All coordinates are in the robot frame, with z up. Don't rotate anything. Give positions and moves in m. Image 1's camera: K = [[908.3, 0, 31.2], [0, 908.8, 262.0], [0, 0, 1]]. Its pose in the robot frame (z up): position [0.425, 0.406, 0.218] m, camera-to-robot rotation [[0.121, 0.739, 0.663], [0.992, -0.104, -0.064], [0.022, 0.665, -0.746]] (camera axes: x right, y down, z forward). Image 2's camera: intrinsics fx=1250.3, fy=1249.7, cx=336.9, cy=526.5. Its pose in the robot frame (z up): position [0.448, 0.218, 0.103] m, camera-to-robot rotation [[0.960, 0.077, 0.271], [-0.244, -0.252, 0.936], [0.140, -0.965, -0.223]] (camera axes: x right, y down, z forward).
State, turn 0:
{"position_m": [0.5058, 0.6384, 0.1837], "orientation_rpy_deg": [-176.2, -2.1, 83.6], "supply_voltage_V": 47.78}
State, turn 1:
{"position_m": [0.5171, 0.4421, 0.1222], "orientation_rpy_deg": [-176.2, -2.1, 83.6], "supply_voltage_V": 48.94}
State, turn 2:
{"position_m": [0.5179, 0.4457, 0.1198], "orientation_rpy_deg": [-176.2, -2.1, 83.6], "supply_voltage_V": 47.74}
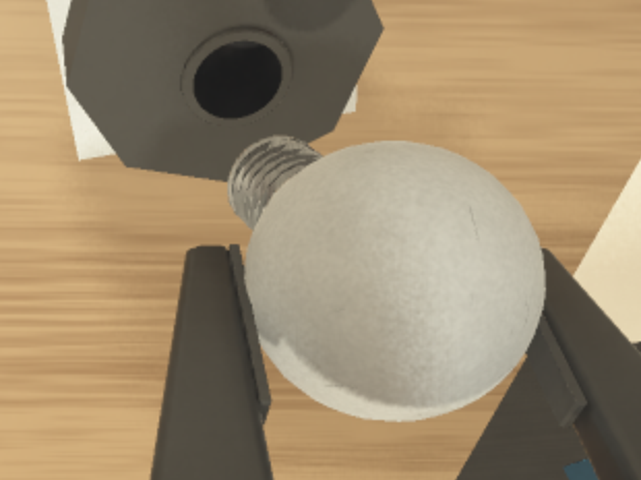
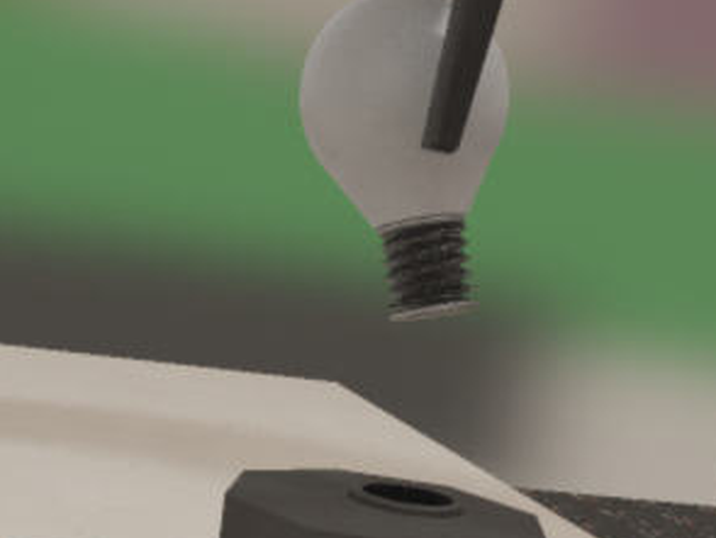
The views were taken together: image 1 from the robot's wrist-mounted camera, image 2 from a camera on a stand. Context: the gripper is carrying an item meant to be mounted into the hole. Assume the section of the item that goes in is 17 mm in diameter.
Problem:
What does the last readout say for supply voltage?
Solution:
47.74 V
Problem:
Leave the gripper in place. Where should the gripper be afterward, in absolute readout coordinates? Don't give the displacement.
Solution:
[0.5179, 0.4457, 0.1198]
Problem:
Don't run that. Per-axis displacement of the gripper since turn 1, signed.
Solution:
[0.0008, 0.0036, -0.0024]
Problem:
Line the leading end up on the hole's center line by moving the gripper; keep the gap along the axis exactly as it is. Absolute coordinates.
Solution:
[0.5185, 0.4463, 0.1198]
